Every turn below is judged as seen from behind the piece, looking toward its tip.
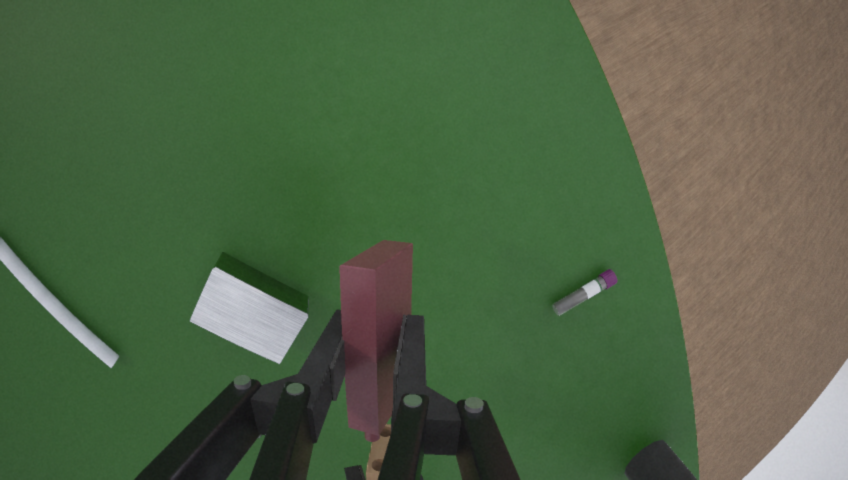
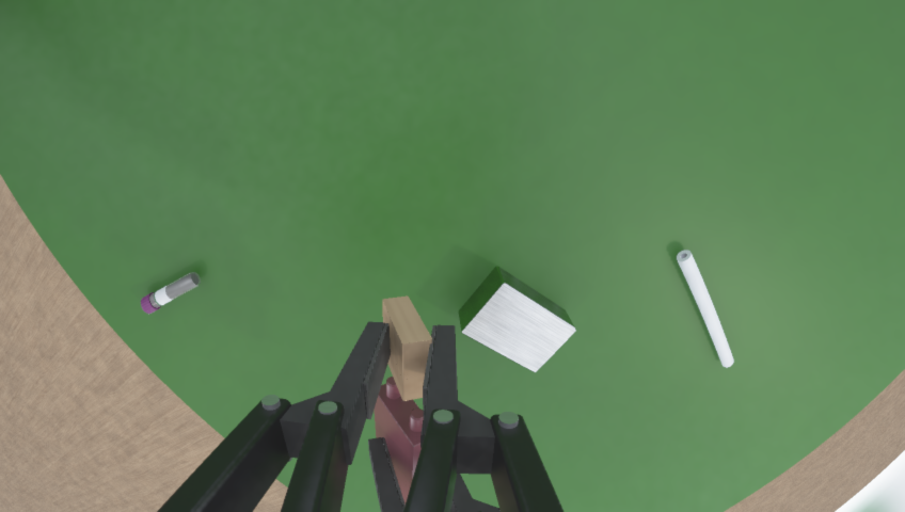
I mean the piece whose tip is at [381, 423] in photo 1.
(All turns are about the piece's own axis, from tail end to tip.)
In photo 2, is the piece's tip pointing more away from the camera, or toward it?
toward
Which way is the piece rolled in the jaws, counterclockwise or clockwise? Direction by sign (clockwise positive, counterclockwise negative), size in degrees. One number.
15
